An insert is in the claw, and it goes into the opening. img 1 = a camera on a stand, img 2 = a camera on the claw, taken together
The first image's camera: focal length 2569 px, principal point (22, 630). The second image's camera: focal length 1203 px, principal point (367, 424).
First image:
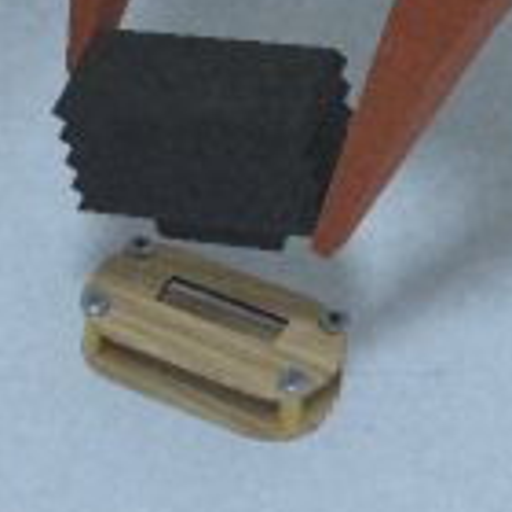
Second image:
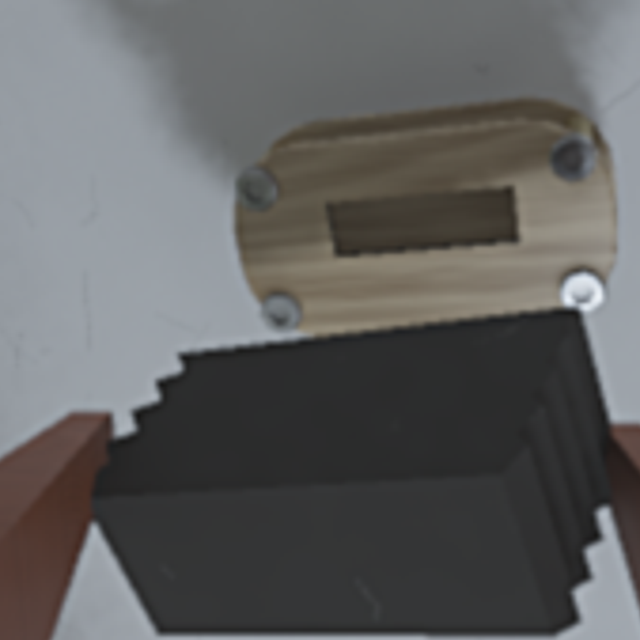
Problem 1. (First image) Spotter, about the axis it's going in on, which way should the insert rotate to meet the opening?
Clockwise
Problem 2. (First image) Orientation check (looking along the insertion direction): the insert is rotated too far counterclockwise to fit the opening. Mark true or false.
True
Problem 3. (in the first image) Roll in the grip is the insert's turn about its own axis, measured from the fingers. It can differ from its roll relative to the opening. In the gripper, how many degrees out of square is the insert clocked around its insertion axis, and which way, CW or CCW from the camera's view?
21° CCW
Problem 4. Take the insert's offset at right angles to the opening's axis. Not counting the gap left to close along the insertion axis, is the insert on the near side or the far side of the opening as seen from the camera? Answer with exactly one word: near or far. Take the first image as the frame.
near
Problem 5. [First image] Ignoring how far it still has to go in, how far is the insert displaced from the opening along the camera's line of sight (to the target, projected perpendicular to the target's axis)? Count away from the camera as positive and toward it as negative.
-8 mm
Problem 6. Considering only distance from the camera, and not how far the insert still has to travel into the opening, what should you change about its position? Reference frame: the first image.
Move it farther from the camera
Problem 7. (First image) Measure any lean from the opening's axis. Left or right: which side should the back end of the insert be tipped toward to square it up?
Right
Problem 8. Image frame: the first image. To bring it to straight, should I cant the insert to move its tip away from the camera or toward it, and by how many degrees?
Tip toward the camera, 2°
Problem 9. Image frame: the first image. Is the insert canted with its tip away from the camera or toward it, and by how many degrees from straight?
Tip away from the camera, 2°
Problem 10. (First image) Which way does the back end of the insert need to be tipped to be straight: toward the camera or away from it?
The back end needs to be tipped away from the camera.
